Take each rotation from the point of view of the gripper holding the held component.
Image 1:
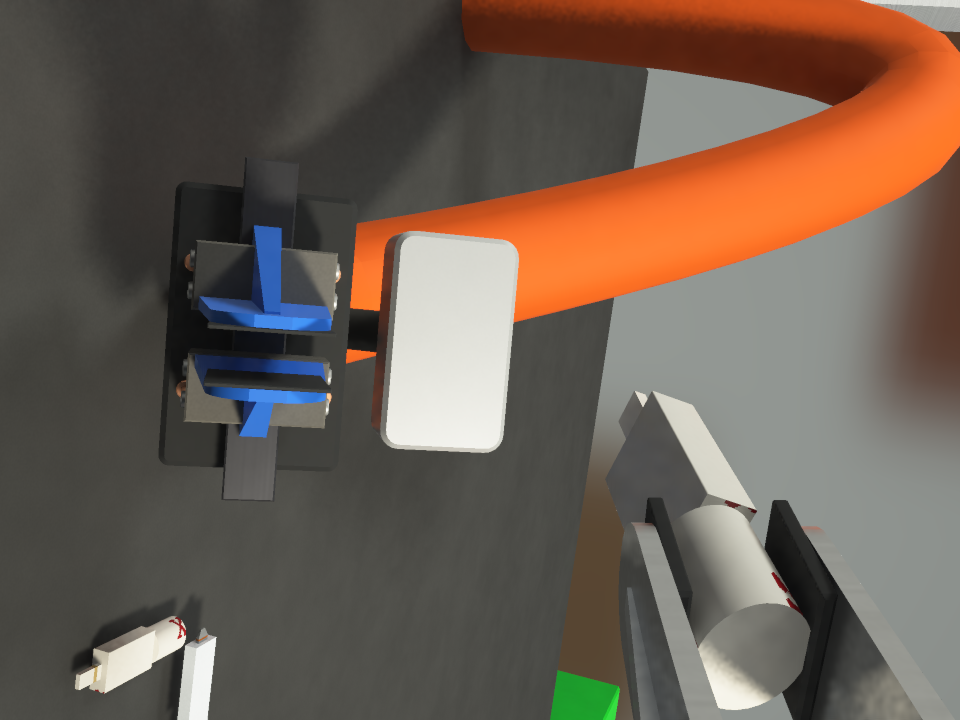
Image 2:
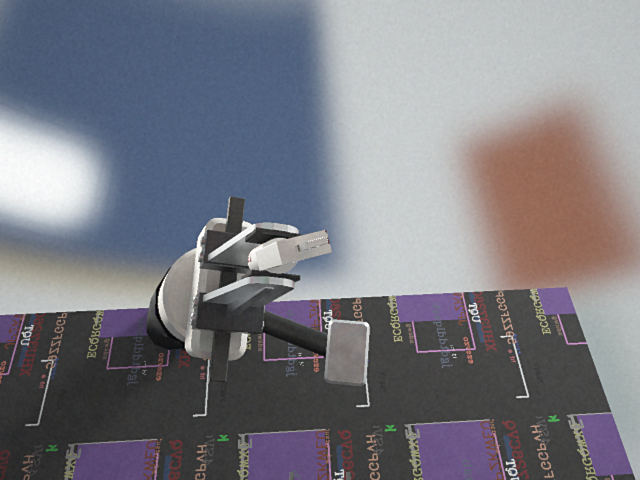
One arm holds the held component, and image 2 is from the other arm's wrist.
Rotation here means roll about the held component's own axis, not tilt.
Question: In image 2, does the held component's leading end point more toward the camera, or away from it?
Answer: toward

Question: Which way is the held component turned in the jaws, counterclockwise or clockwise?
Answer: clockwise

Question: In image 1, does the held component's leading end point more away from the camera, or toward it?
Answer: away

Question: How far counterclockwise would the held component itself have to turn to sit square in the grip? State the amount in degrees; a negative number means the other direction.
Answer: 21.2
